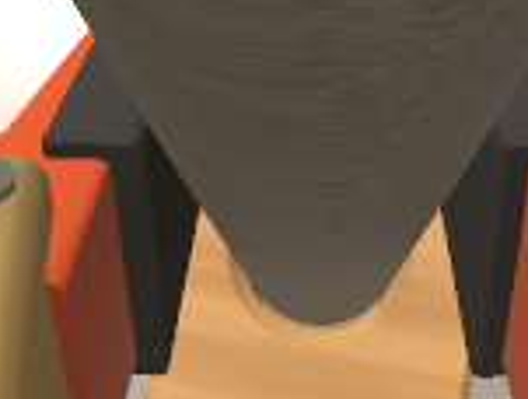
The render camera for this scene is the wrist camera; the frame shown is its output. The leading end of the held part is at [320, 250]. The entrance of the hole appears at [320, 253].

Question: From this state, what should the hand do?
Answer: It's lined up and straight, so slide it straight in.
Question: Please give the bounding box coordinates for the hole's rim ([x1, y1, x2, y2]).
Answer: [243, 178, 398, 330]
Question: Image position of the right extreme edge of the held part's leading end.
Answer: [380, 250]
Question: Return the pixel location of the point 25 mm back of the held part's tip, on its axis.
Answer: [320, 215]
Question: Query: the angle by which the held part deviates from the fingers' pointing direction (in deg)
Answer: 44
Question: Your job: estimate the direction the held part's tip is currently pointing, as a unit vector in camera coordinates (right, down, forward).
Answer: [0.00, 0.30, 0.95]
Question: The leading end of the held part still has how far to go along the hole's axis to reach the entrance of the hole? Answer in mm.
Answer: Can't tell exactly when looking along the axis: probably 0 to 12 mm. A look from the side would settle it.
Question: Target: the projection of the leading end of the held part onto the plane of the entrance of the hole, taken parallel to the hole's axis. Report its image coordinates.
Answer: [320, 252]
